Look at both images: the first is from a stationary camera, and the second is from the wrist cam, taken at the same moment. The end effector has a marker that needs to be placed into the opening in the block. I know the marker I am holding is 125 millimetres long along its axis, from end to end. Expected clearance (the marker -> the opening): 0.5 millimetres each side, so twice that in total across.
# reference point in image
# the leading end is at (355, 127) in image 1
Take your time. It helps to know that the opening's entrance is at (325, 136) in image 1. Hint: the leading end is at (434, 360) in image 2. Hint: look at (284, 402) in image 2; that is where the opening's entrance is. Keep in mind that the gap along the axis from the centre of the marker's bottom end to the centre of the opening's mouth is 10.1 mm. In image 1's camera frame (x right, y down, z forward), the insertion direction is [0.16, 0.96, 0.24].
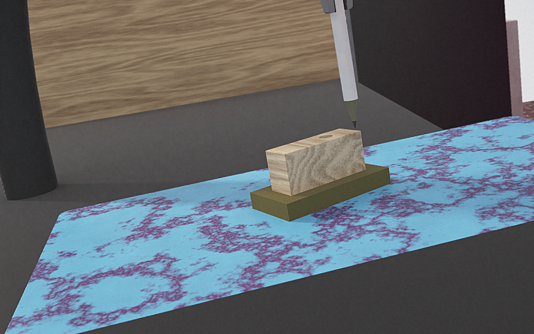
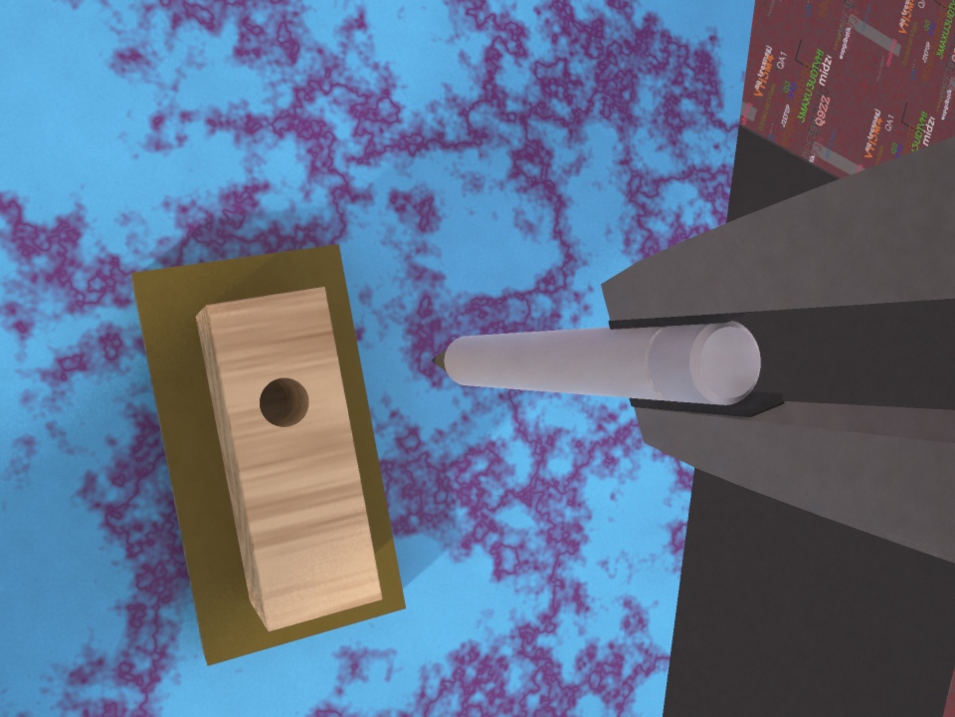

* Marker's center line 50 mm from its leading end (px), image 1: (346, 69)
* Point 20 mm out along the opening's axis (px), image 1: (322, 114)
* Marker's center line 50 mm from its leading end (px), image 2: (510, 361)
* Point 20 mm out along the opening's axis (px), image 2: (298, 403)
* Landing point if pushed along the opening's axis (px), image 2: (422, 361)
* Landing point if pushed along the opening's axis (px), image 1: (356, 139)
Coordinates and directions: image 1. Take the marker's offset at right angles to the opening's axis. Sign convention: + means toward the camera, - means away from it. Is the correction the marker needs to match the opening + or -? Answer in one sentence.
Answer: The correction is -.
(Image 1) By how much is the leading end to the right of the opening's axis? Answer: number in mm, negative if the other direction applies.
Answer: 26
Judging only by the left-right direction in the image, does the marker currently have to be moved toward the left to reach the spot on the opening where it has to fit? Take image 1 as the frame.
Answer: Yes
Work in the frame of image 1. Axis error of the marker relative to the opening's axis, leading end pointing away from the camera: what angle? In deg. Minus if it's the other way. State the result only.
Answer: 1.4
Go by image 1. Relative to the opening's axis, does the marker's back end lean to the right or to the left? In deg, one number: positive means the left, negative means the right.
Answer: 1.5
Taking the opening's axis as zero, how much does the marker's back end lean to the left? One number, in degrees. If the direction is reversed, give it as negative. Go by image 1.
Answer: 1.5
